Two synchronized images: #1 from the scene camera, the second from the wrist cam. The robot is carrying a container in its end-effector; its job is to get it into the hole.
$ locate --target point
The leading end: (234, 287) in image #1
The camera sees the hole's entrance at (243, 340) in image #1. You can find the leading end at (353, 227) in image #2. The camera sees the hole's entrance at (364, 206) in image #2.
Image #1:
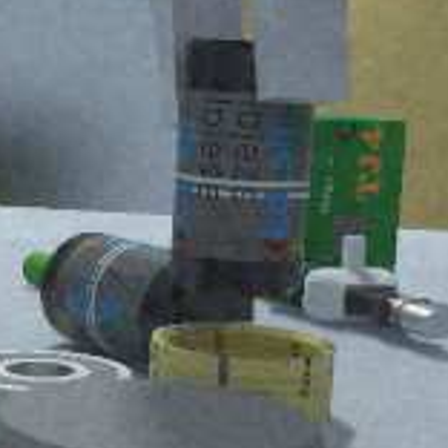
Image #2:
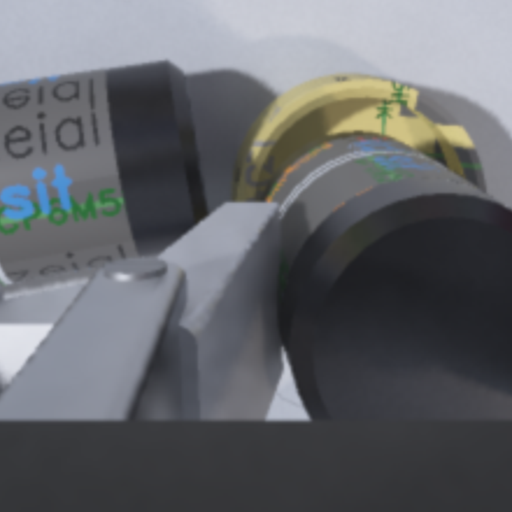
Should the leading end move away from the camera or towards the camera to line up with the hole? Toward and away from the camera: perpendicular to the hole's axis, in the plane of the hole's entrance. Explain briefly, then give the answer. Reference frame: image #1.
Image #1: leading end at (234, 287), hole at (243, 340)
Image #2: leading end at (353, 227), hole at (364, 206)
Let g be the gap along the axis, d the offset away from image #1's camera, and s the offset to the right in image #1
s ≈ -2.8 mm
In image #1 it looks 11.6 mm out along the axis: 0.98 g + 0.19 d = 11.6
In image #2 it looks 1.2 mm out along the axis: 0.26 g - 0.93 d - 0.25 s = 1.2
Solving: g = 11.3 mm, d = 2.6 mm
Final answer: Towards
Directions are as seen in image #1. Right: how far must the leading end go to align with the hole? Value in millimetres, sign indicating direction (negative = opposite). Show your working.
Leading end at (234, 287), hole at (243, 340)
Gap along the axis ≈ 11.3 mm
Pushed straight in, it lands at (231, 336)
Its miss has a component of 12.3 px left
Scale that way ≈ 4.43 px/mm
Offset = 12.3 / 4.43 = 2.8 mm
Final answer: 2.8
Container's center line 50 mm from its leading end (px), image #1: (249, 65)
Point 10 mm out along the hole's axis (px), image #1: (246, 296)
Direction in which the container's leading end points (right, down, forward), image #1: [-0.06, 0.99, 0.13]
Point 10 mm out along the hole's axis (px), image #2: (376, 219)
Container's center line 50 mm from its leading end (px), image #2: (431, 329)
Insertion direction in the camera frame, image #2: [-0.22, -0.15, 0.96]
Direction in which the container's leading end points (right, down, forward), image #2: [-0.22, -0.15, 0.96]
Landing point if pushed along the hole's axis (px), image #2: (342, 212)
